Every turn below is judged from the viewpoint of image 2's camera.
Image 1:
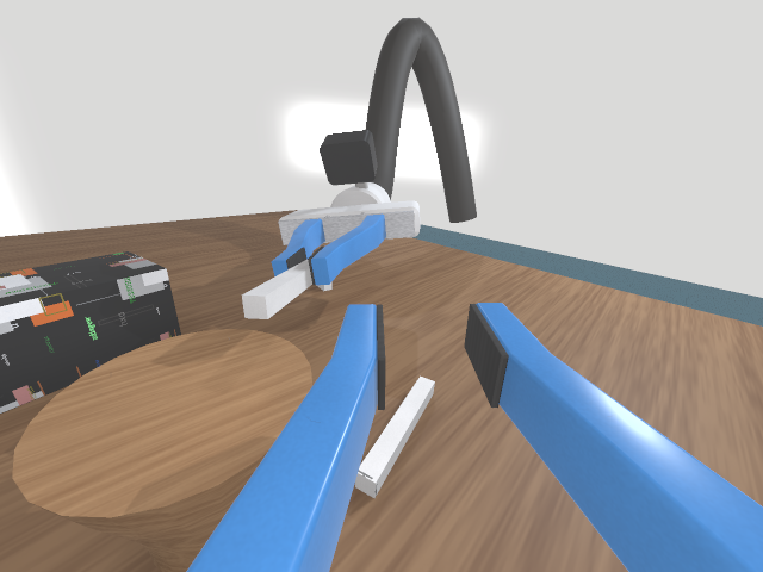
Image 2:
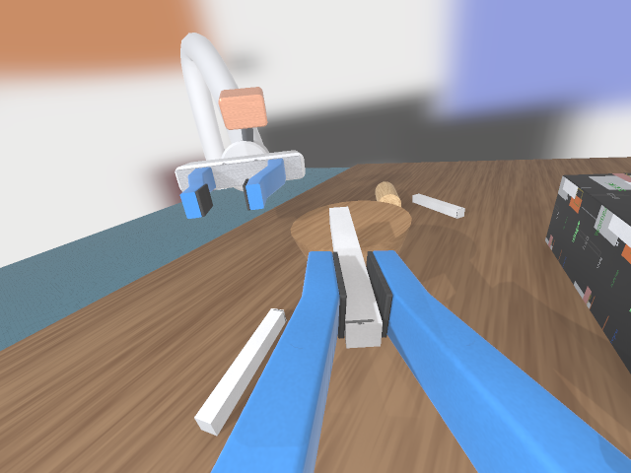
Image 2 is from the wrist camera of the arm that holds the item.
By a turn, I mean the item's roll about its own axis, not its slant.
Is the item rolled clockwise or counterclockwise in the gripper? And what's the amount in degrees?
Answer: counterclockwise, 4 degrees
